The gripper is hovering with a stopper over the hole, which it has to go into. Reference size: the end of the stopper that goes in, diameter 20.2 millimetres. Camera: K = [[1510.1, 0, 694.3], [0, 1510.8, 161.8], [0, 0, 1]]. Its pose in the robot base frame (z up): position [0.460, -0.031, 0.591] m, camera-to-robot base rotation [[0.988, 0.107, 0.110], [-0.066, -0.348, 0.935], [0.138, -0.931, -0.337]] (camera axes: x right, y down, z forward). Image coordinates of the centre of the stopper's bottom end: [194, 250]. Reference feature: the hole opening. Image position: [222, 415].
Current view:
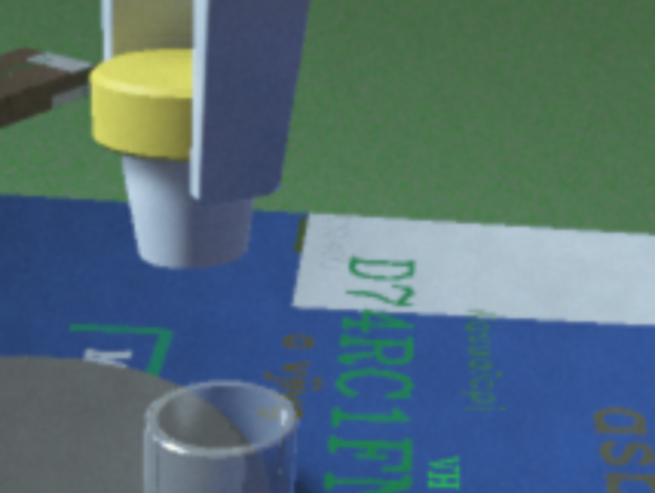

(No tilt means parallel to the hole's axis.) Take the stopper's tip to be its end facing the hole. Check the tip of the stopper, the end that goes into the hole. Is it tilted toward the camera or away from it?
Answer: Toward the camera

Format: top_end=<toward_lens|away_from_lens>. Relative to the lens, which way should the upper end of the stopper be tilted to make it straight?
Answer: top_end=toward_lens
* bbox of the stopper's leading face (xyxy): [139, 232, 247, 268]

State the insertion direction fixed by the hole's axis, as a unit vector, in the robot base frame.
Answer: [0.00, 0.00, -1.00]

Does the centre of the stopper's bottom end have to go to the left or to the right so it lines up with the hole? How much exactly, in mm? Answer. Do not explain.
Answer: right, 5.3 mm

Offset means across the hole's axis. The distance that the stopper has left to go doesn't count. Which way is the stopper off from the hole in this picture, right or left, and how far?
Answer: Left, 5.3 mm

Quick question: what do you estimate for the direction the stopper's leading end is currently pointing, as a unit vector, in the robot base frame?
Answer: [0.06, -0.06, -1.00]
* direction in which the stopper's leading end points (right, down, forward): [-0.07, 0.96, 0.29]
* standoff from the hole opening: 30.1 mm
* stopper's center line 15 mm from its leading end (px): [191, 160]

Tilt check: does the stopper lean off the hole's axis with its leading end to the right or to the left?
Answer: right
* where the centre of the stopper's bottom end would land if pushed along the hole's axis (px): [189, 414]

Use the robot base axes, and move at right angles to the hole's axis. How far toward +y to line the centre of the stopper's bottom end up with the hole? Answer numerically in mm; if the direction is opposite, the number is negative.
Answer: 0.6
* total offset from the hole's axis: 5.3 mm
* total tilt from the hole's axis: 5 degrees
